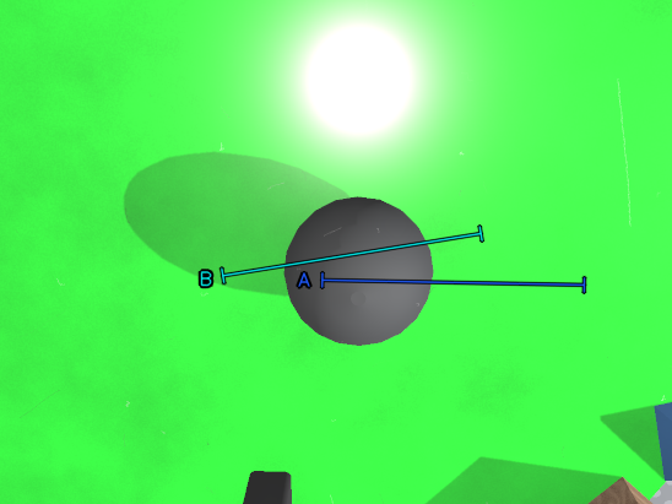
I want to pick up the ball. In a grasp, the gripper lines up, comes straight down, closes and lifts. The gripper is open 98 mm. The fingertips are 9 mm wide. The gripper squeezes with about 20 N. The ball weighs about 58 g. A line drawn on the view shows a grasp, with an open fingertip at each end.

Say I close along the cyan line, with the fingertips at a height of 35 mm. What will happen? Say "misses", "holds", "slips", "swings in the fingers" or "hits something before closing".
holds
